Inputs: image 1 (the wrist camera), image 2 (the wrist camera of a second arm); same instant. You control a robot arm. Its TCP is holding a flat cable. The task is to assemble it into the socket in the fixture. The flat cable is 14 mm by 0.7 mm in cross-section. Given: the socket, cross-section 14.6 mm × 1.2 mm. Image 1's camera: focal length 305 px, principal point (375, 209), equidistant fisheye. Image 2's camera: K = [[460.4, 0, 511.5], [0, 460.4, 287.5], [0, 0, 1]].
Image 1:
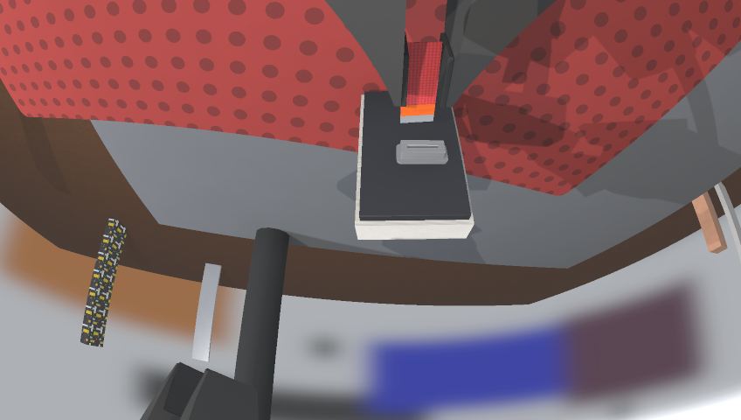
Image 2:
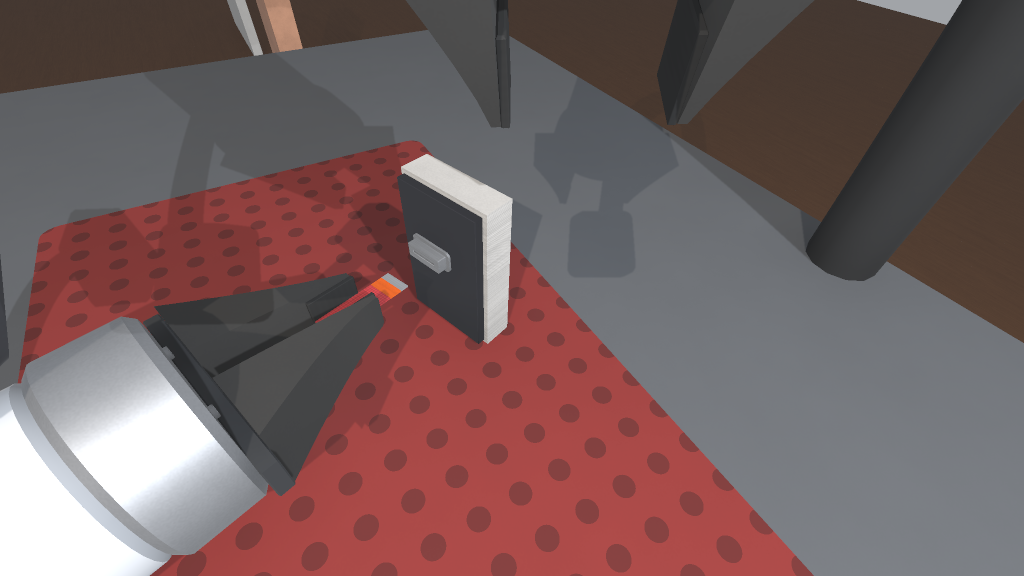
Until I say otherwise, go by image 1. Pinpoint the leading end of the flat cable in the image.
(416, 121)
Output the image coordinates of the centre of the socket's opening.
(422, 146)
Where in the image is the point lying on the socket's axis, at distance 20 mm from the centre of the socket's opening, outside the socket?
(426, 116)
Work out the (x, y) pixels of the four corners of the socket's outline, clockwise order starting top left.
(407, 145), (437, 145), (438, 147), (407, 147)
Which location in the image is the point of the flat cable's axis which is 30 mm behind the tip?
(420, 63)
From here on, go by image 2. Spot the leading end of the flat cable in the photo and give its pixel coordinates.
(397, 279)
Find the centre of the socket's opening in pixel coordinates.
(423, 258)
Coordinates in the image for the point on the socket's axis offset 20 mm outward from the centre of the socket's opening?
(390, 279)
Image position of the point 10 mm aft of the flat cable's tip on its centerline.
(380, 291)
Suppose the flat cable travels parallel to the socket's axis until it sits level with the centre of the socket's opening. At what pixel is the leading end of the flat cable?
(429, 258)
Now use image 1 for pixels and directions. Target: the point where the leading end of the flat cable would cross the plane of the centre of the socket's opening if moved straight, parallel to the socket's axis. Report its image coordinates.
(413, 149)
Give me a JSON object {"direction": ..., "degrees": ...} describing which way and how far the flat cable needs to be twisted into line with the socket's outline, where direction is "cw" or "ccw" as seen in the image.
{"direction": "cw", "degrees": 5}
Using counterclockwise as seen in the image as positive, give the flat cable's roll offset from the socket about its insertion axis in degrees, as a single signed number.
5
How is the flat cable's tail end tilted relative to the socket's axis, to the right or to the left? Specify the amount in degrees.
Left, 1 deg
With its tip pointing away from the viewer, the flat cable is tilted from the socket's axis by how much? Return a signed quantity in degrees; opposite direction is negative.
0
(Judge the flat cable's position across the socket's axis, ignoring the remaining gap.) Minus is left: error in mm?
-4.1 mm
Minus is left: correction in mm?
4.1 mm
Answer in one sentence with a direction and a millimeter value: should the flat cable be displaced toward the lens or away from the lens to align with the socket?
It should be displaced 2.9 mm away from the lens.
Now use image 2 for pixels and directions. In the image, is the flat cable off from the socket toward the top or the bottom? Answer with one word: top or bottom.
bottom
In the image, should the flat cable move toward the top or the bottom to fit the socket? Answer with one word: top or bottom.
top
